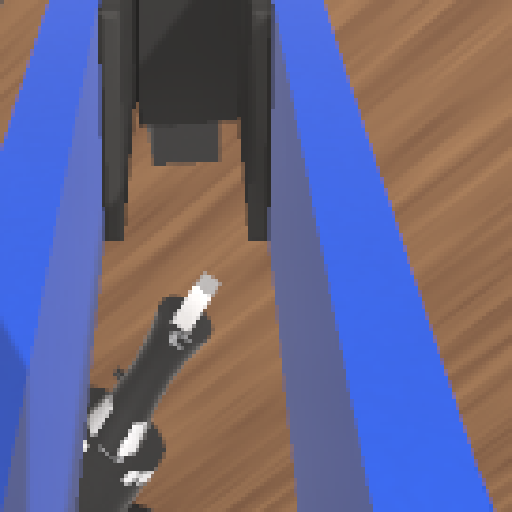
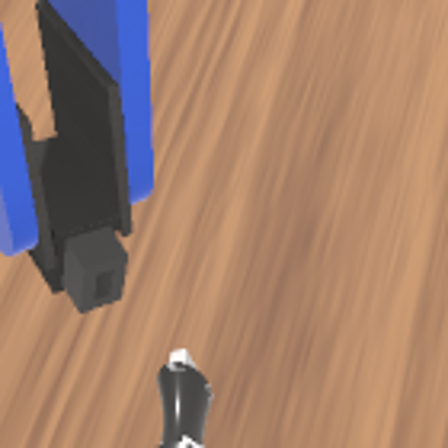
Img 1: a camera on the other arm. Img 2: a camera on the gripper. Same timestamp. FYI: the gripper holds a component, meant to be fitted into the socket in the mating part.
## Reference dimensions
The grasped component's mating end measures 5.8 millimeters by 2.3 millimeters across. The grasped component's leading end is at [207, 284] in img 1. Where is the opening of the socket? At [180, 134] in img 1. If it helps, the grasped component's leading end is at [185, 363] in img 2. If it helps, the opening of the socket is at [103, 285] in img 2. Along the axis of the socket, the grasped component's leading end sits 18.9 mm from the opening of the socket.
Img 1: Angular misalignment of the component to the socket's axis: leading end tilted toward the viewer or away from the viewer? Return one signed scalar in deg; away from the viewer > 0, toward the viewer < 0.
16

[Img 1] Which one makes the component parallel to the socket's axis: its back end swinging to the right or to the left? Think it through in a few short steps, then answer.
Leading end at [207, 284]
20 mm back along its center line: [120, 421]
If it were straight, that would be at [204, 412]
The difference has a component of 82.9 px to the left
At about 8.32 px/mm, that's 82.9 / 8.32 = 10.0 mm
Its back end leans asin(10.0 / 20) = 30° that way, so its leading end points to the right
Answer: right

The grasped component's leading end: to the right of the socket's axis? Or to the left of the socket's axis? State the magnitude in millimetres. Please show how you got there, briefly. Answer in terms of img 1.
Leading end at [207, 284], socket at [180, 134]
Gap along the axis ≈ 18.9 mm
Pushed straight in, it lands at [210, 148]
Its miss has a component of 30.4 px to the right
Scale that way ≈ 9.04 px/mm
Offset = 30.4 / 9.04 = 3.4 mm
Answer: right, 3.4 mm

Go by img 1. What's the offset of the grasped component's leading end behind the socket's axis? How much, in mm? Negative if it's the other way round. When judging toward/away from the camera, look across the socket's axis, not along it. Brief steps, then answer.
Img 1: leading end at [207, 284], socket at [180, 134]
Img 2: leading end at [185, 363], socket at [103, 285]
Let g be the gap along the axis, d the offset away from img 1's camera, and s the offset to the right in img 1
s ≈ 3.4 mm
In img 1 it looks 17.0 mm out along the axis: 0.82 g - 0.57 d + 0.01 s = 17.0
In img 2 it looks 15.3 mm out along the axis: 0.85 g + 0.5 d + 0.14 s = 15.3
Solving: g = 18.9 mm, d = -2.5 mm
Answer: -2.5

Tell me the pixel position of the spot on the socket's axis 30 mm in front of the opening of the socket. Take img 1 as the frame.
[178, 341]

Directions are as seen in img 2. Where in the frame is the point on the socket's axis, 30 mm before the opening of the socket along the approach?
[203, 443]

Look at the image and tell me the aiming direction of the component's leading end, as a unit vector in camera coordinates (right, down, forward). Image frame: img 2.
[0.02, -0.76, 0.65]

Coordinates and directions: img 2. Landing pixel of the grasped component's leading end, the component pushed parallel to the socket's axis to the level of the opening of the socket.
[123, 266]

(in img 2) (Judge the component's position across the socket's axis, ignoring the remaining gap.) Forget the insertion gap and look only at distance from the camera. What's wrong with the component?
Too close to the camera.
